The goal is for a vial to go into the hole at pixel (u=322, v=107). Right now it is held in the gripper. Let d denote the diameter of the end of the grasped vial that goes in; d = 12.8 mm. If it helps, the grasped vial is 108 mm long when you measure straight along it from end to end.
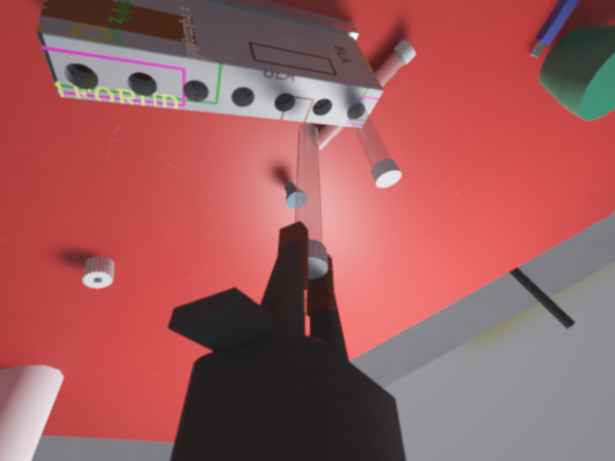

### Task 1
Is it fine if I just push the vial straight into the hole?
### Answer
Not yet. Swing the vial's tail end 9° right and 18° away from the camera, pivoting on its leading end. Move the vial 14.2 mm right and 1.2 mm toward the camera. Then slide it straight in.
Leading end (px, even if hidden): (308, 131)
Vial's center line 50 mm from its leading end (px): (308, 180)
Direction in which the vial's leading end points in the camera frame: [0.00, -0.74, 0.67]
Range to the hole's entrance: 22.0 cm
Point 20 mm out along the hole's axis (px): (331, 128)
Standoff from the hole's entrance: 13.2 mm
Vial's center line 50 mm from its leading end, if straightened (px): (330, 193)
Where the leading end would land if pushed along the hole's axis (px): (302, 117)
